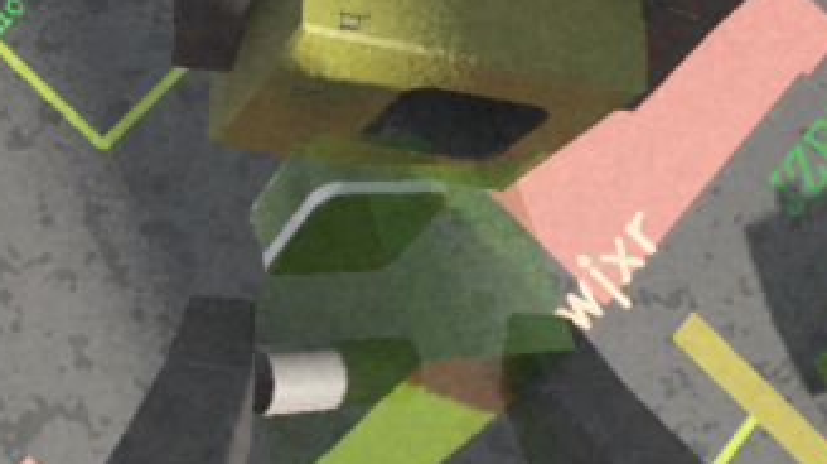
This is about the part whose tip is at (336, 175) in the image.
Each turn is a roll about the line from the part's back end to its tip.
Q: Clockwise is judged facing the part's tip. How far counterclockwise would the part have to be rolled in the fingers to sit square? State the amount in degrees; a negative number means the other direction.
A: -22
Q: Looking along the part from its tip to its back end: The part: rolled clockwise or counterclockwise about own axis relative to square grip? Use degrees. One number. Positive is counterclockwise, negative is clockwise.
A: 22
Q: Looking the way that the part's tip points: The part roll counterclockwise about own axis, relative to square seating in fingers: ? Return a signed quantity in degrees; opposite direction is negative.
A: -22
